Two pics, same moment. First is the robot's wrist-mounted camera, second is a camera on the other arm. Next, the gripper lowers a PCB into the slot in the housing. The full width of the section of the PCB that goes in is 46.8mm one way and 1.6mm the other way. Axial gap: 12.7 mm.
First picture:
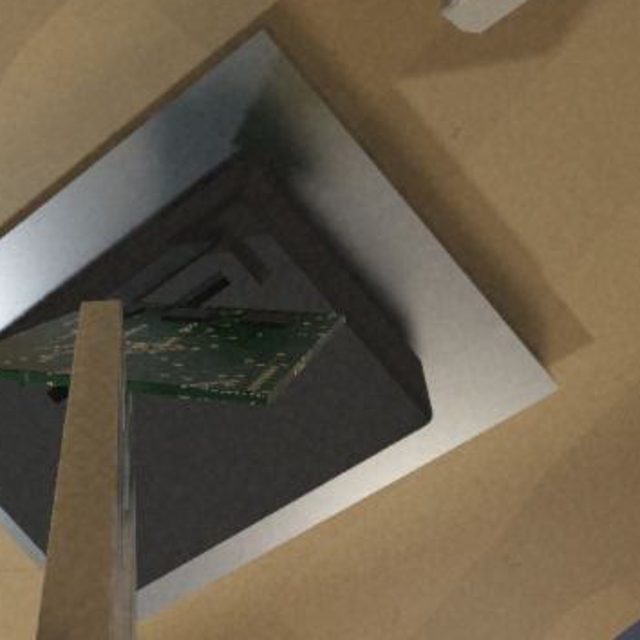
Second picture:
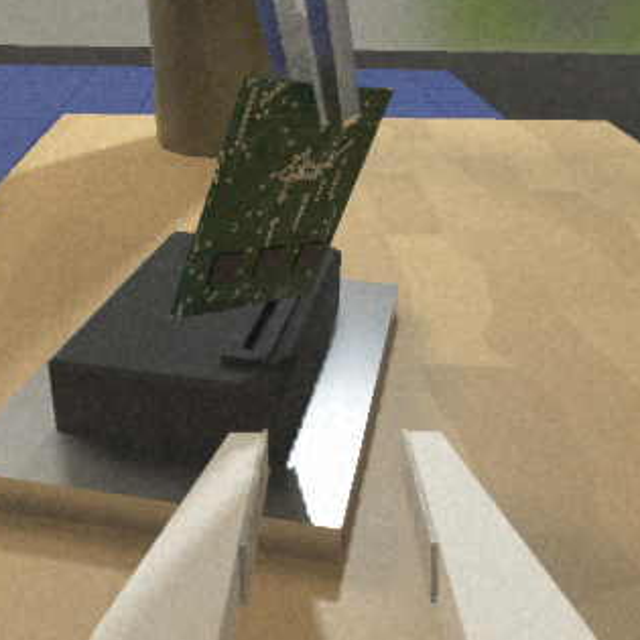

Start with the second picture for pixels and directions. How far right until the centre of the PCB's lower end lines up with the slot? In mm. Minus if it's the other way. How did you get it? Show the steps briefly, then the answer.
Leading end at (244, 304), slot at (270, 307)
Gap along the axis ≈ 12.7 mm
Pushed straight in, it lands at (245, 346)
Its miss has a component of 24.9 px left
Scale that way ≈ 3.55 px/mm
Offset = 24.9 / 3.55 = 7.0 mm
=> 7.0
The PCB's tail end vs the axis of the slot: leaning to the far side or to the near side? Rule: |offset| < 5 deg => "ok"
near side
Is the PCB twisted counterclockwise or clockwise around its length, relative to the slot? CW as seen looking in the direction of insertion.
clockwise
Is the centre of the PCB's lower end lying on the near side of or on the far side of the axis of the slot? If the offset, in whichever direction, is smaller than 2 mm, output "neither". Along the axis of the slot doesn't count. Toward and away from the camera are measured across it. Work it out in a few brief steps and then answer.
The second picture: leading end at (244, 304), slot at (270, 307)
The first picture: leading end at (218, 310), slot at (134, 340)
Let g be the gap along the axis, d the offset away from the second picture's camera, and s the offset to the right in the second picture
s ≈ -7.0 mm
In the second picture it looks 0.9 mm out along the axis: 0.88 g + 0.47 d + 0.01 s = 0.9
In the first picture it looks -10.7 mm out along the axis: 0.47 g + 0.84 d - 0.26 s = -10.7
Solving: g = 12.9 mm, d = -22.1 mm
=> near side
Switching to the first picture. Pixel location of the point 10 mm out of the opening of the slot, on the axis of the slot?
(127, 362)
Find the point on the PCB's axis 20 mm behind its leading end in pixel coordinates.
(188, 328)
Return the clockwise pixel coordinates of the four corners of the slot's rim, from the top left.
(45, 392), (219, 270), (231, 283), (57, 404)
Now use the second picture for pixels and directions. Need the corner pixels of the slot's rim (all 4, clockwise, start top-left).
(283, 272), (294, 273), (254, 350), (240, 348)
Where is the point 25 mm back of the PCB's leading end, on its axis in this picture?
(274, 224)
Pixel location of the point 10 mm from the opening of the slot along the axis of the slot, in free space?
(270, 277)
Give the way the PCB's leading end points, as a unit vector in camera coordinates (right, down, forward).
[-0.34, 0.82, 0.45]
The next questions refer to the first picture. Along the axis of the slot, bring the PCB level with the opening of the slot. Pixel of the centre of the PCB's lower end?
(223, 284)
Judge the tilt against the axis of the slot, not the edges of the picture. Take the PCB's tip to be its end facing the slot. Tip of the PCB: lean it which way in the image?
Left
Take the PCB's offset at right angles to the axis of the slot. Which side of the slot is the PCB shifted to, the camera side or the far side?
The camera side, 18.0 mm.
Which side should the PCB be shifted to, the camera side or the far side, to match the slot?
The far side, 18.0 mm.
